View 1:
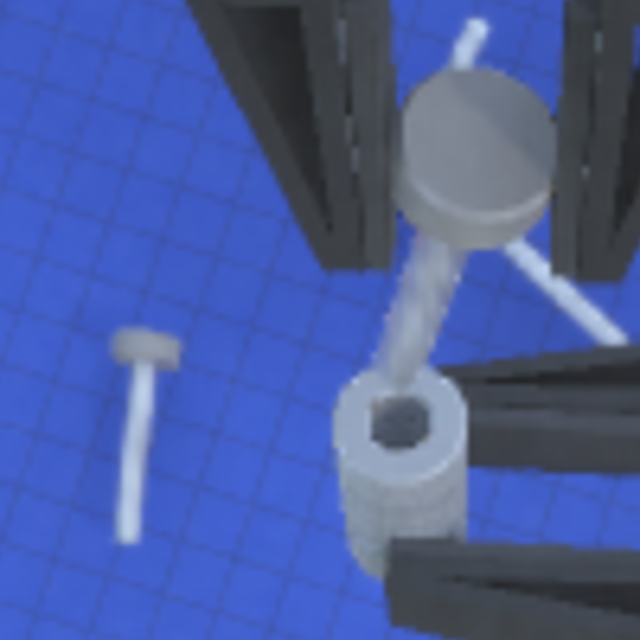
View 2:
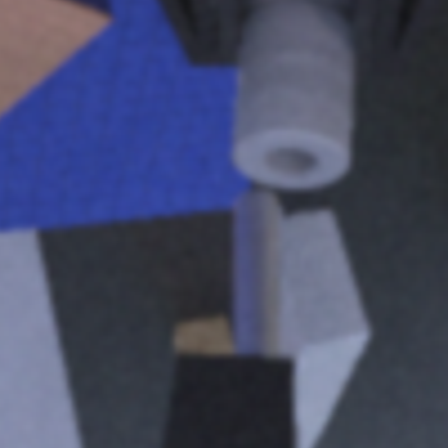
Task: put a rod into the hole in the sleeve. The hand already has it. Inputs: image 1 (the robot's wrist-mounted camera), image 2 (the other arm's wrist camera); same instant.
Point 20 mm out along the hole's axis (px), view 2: [277, 361]
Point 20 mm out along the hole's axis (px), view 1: [389, 290]

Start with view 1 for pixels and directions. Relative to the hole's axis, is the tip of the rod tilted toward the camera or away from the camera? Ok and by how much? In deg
Away, 6°

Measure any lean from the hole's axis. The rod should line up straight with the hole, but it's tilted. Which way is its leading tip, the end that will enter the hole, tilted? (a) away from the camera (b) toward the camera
a
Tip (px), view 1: [399, 363]
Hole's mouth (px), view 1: [399, 420]
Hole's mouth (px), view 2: [290, 163]

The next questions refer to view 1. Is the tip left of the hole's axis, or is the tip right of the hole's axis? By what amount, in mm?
Right, 0.3 mm
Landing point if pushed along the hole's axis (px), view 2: [260, 162]

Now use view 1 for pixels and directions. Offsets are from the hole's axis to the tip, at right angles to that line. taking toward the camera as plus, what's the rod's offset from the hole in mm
-2.8 mm

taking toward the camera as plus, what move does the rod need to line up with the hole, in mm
+2.8 mm
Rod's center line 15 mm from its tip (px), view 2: [257, 338]

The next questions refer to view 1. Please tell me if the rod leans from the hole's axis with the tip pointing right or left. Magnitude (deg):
Left, 10°

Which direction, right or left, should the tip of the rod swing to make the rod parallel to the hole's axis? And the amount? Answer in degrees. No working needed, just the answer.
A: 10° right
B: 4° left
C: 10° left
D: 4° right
A
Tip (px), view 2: [257, 202]
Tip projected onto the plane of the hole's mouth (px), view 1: [401, 389]
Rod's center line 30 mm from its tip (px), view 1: [468, 174]
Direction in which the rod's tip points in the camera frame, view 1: [-0.21, 0.27, 0.94]

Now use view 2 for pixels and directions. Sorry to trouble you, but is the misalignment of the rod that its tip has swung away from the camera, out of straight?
Yes

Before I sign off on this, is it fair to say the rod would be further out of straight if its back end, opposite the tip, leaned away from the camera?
No

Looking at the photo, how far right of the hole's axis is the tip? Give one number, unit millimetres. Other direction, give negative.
-2.8

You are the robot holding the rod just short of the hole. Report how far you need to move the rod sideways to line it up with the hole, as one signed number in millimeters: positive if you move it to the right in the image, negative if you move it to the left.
+2.8 mm
